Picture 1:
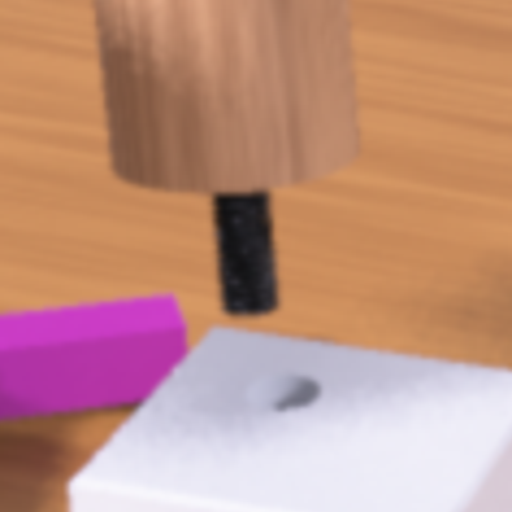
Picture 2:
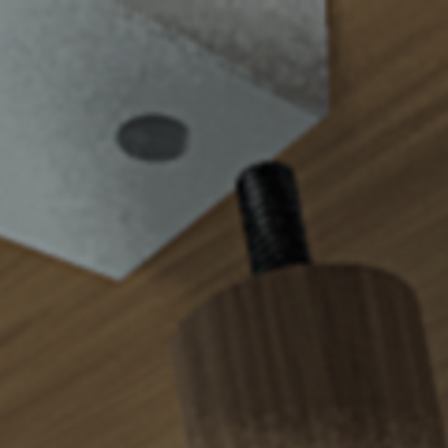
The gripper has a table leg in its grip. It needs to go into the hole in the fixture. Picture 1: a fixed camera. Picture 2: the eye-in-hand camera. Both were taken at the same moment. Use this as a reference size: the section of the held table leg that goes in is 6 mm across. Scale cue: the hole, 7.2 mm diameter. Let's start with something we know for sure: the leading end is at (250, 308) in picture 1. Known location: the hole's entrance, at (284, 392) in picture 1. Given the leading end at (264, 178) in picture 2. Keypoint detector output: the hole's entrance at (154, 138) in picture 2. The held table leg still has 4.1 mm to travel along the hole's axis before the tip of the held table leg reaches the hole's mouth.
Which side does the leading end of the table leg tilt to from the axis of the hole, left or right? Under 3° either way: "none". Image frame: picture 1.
none

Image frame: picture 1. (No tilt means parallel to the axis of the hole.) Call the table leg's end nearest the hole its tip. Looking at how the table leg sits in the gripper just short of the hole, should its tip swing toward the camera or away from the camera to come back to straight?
Its tip should swing 8° away from the camera.

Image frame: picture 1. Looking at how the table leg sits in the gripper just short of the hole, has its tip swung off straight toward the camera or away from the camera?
Its tip has swung 8° toward the camera.

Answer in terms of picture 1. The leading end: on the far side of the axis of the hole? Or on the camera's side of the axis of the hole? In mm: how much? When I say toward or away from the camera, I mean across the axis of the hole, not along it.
9.8 mm to the far side

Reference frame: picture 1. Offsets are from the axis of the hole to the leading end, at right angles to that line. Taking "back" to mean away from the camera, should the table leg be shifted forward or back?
forward

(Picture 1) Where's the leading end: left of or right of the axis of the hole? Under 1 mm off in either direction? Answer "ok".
Left
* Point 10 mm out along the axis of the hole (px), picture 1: (279, 298)
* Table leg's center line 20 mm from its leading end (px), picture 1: (232, 109)
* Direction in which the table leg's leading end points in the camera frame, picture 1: [0.02, 0.93, 0.37]
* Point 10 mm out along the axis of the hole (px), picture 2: (158, 242)
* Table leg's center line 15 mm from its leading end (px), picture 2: (294, 332)
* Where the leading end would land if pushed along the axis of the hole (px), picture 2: (262, 136)
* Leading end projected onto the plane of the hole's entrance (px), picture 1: (252, 346)
